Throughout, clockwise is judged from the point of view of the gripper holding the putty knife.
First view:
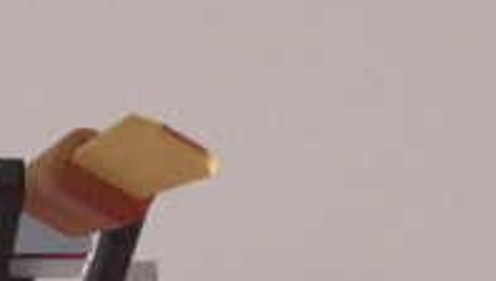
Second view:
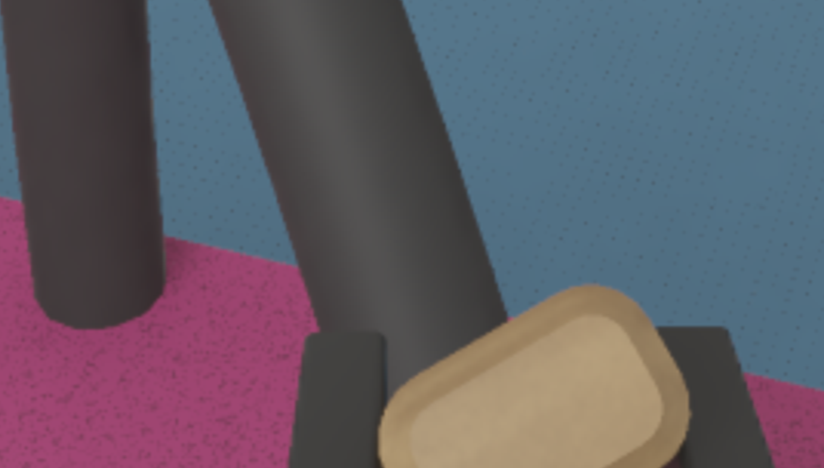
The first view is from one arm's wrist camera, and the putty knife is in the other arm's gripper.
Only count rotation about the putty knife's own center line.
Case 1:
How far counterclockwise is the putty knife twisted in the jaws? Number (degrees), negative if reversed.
+29

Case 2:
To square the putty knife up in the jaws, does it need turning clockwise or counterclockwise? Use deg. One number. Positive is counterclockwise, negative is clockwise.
-29
